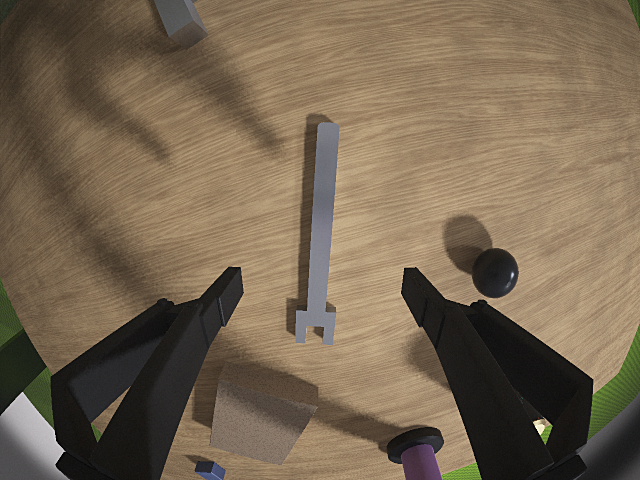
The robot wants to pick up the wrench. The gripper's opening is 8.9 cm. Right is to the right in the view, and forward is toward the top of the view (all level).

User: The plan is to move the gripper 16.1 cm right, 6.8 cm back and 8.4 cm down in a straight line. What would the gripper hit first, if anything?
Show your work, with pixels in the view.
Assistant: Path of the gripper's tip: (322, 281) to (477, 301)
Height above the table: 8.5 cm to 0.1 cm
After 10.9 cm, a finger hits the ball at (488, 285).
Answer: The ball
